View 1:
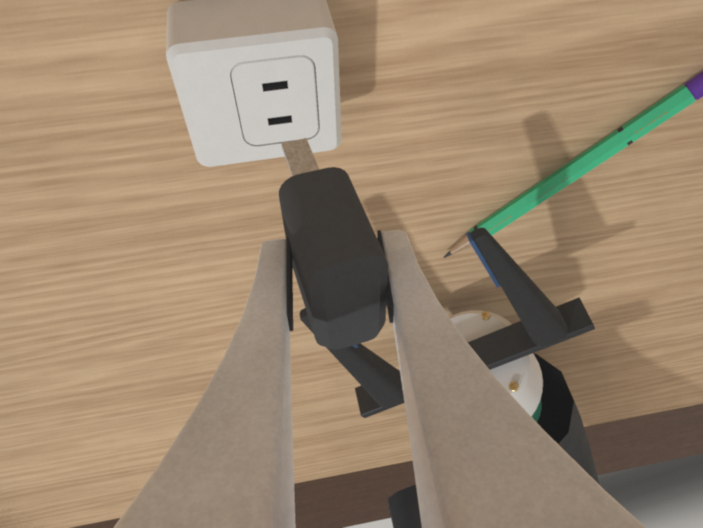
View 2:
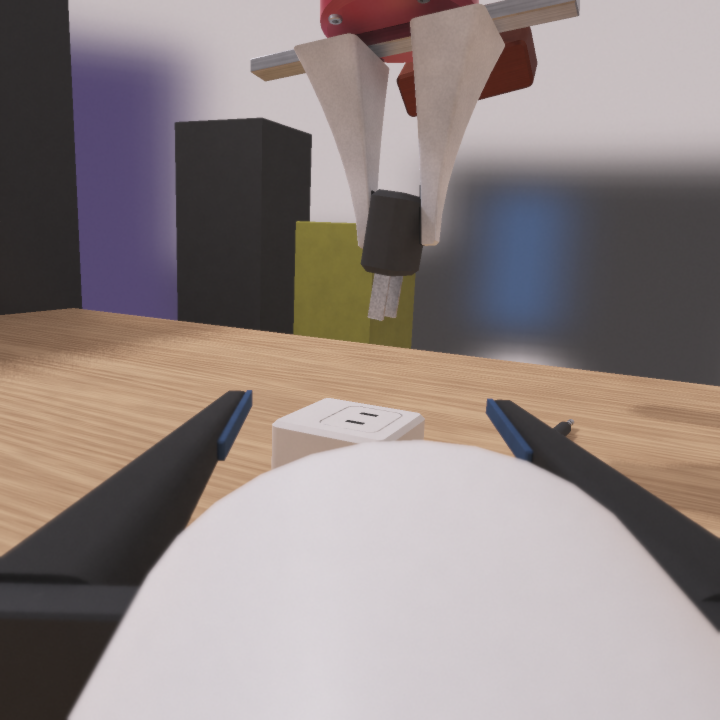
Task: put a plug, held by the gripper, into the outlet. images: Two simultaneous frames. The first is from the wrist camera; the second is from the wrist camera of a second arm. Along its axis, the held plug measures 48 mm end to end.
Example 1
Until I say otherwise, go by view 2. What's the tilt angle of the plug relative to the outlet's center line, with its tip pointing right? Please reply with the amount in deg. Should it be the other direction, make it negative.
-7

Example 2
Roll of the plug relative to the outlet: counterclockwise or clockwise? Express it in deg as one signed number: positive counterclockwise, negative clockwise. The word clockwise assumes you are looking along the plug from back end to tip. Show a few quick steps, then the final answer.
Across its tip, its midline runs from (374,316) to (389,319)
Matched to the outlet, that would run from (374,316) to (389,319)
So it's rolled about 0°
So: 0

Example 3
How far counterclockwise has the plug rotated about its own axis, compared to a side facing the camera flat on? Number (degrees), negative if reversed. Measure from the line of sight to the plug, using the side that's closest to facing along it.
-22

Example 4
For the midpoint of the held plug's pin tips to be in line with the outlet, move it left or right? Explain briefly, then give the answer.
Tip at (382,317), outlet at (362,418)
Gap along the axis ≈ 39.2 mm
Pushed straight in, it lands at (377,412)
Its miss has a component of 14.9 px right
Scale that way ≈ 2.48 px/mm
Offset = 14.9 / 2.48 = 6.0 mm
So: Left

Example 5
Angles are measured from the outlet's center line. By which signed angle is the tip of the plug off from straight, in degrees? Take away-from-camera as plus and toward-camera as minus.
+2°

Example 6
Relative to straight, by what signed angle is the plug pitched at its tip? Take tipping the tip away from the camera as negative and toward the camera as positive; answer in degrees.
-2°

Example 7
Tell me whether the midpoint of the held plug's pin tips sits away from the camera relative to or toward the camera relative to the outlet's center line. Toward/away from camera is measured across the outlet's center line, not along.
Away

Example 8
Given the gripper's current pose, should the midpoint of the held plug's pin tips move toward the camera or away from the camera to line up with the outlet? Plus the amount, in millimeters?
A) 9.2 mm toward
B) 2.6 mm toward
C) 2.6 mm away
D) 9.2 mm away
A

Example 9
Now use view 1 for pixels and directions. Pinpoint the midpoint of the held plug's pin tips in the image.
(296,161)

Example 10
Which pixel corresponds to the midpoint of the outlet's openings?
(277,103)

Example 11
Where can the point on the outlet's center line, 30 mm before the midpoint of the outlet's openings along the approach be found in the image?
(289,169)

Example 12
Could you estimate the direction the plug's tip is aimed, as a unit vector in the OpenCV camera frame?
[-0.30, -0.74, 0.60]

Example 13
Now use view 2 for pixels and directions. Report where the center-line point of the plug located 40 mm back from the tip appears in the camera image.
(398,216)

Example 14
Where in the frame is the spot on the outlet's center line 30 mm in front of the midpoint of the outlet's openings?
(365,343)

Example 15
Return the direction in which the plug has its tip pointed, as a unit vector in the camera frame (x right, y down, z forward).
[-0.15, 0.96, 0.23]

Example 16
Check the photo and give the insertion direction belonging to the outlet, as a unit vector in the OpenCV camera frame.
[-0.04, 0.98, 0.19]

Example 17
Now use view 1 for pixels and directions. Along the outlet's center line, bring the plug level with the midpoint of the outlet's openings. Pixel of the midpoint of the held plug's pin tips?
(279,72)

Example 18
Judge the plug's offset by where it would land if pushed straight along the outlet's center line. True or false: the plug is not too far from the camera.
True

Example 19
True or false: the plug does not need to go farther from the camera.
False
